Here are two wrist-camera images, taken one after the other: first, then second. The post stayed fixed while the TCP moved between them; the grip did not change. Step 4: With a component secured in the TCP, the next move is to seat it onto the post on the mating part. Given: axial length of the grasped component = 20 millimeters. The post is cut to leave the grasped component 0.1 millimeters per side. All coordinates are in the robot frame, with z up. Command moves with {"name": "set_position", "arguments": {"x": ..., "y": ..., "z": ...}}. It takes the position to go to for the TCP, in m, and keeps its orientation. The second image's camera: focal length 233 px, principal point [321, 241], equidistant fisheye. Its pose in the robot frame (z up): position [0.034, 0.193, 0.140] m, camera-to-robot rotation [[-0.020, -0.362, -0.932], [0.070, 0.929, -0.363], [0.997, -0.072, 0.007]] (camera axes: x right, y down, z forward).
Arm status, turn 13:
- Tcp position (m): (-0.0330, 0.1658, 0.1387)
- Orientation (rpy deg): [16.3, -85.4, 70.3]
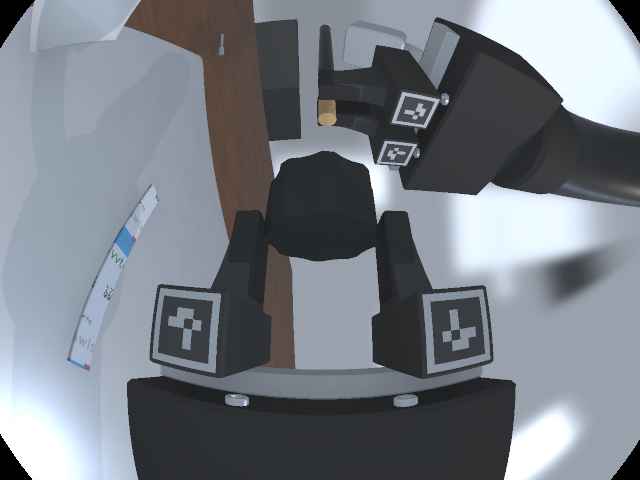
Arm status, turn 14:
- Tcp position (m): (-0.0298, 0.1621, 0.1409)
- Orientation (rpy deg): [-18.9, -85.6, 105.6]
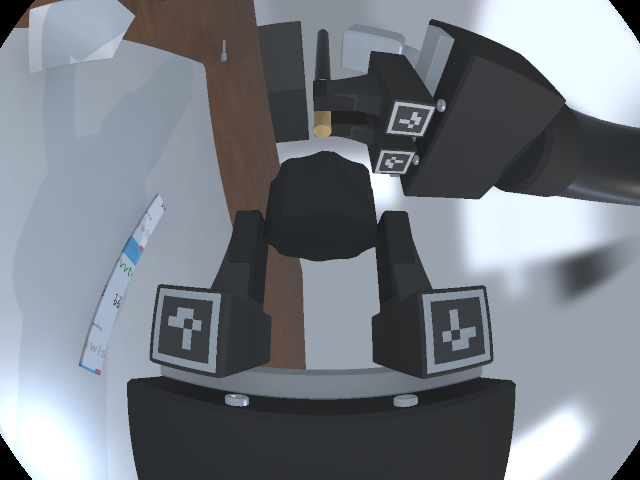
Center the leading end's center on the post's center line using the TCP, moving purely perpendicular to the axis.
{"name": "set_position", "arguments": {"x": -0.0277, "y": 0.1621, "z": 0.1410}}

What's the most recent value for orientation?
[-18.9, -85.6, 105.6]
